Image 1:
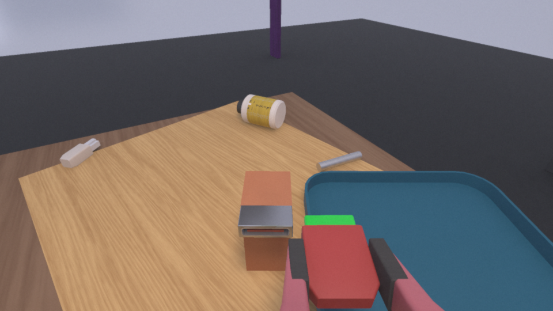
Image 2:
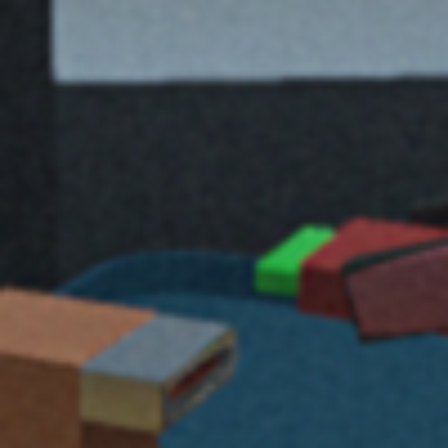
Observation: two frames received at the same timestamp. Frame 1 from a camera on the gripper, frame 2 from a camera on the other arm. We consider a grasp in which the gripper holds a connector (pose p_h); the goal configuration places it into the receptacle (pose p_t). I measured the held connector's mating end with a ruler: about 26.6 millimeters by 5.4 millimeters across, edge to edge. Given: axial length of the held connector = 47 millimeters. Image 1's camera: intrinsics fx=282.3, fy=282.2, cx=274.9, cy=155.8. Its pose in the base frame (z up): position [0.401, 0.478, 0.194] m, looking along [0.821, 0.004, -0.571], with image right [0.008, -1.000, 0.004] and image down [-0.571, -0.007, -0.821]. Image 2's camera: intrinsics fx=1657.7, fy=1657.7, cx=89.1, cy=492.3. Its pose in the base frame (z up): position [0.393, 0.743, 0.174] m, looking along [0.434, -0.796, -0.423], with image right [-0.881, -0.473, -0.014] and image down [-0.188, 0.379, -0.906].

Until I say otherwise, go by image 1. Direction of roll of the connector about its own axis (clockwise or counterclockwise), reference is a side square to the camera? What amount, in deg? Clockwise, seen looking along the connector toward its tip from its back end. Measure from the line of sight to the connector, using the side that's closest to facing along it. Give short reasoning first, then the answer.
Across its tip, its midline runs from [304, 218] to [352, 218]
Square to the camera, that would run from [304, 222] to [353, 214]
So it's rolled about 13° clockwise
=> 13 degrees clockwise

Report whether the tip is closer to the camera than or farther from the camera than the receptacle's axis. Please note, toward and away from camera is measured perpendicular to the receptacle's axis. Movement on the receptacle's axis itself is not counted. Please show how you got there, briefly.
Image 1: tip at [328, 218], receptacle at [265, 232]
Image 2: tip at [282, 258], receptacle at [200, 378]
Let g be the gap along the axis, d the offset away from image 1's camera, and s the offset to the right in image 1
s ≈ 35.8 mm
In image 1 it looks -8.6 mm out along the axis: 0.76 g + 0.64 d - 0.09 s = -8.6
In image 2 it looks -25.8 mm across the axis (down is positive): 0.88 d - 0.47 s = -25.8
Solving: g = 1.5 mm, d = -10.2 mm
=> Closer

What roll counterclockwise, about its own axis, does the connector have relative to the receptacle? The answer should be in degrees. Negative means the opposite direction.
1
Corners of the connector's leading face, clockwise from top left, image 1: [304, 215], [353, 214], [352, 221], [303, 221]
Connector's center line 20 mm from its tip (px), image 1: [334, 249]
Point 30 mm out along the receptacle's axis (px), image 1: [263, 280]
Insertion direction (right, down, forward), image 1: [0.01, -0.57, 0.82]
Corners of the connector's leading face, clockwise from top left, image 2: [255, 265], [307, 226], [306, 252], [255, 292]
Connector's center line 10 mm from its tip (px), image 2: [330, 265]
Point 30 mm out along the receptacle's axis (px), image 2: [356, 406]
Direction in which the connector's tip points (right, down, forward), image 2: [-0.88, -0.19, 0.43]
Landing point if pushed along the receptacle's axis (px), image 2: [275, 257]
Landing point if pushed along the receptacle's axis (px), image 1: [328, 216]
